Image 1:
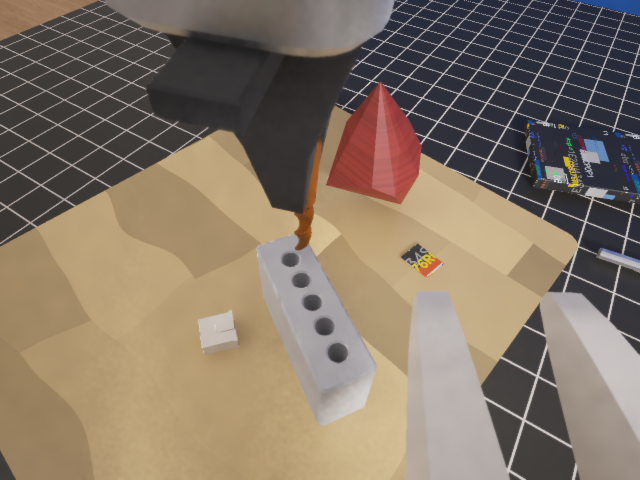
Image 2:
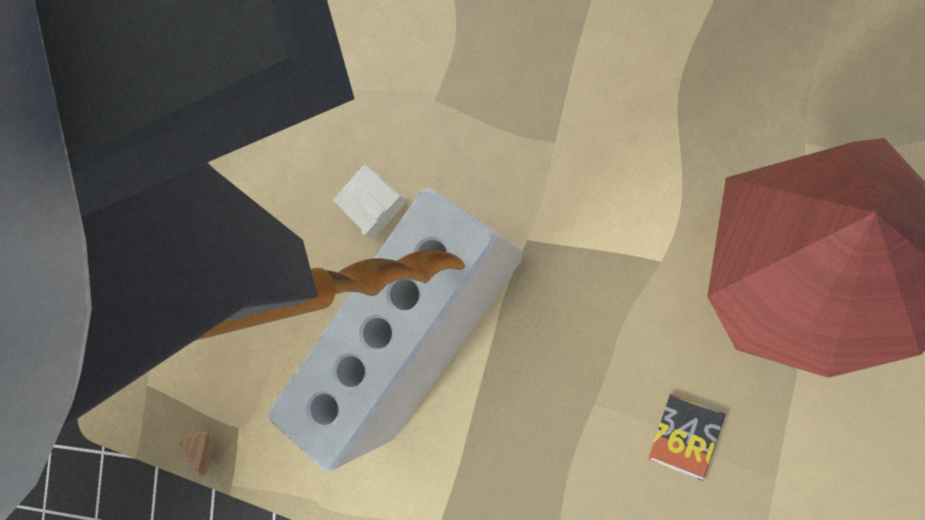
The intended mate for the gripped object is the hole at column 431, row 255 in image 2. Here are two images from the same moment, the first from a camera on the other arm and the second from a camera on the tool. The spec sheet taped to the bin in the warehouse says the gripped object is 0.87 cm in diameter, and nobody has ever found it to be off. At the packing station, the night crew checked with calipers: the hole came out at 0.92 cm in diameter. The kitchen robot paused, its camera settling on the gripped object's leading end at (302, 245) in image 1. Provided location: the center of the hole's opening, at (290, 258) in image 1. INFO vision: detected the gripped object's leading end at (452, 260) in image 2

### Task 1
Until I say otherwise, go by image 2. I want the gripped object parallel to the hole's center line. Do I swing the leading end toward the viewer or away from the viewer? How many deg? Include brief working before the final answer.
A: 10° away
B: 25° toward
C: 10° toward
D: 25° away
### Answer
Leading end at (452, 260)
50 mm back along its center line: (331, 285)
If it were straight, that would be at (384, 238)
The difference has a component of 40.3 px away from the viewer
At about 4.45 px/mm, that's 40.3 / 4.45 = 9.1 mm
Its tail end leans asin(9.1 / 50) = 10° that way, so its leading end points toward the viewer
=> A

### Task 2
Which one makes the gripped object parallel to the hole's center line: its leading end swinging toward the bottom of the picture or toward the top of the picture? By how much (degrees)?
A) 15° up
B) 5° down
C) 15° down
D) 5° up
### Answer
C

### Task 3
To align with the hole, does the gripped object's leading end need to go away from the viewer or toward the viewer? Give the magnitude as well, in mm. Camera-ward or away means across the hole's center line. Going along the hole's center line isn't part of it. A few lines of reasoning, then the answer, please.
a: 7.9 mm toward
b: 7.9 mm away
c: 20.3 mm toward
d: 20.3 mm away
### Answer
Image 2: leading end at (452, 260), hole at (431, 255)
Image 1: leading end at (302, 245), hole at (290, 258)
Let g be the gap along the axis, d the offset away from image 2's camera, and s the offset downward in image 2
s ≈ -0.3 mm
In image 2 it looks -6.1 mm out along the axis: 0.32 g + 0.95 d = -6.1
In image 1 it looks 6.6 mm out along the axis: 0.6 g - 0.48 d - 0.64 s = 6.6
Solving: g = 4.4 mm, d = -7.9 mm
=> b
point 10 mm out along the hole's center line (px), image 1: (290, 246)
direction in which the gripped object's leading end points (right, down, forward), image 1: [-0.06, 0.36, 0.93]
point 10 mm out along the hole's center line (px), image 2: (419, 251)
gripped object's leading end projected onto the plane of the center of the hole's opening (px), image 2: (456, 262)
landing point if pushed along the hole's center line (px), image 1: (302, 250)
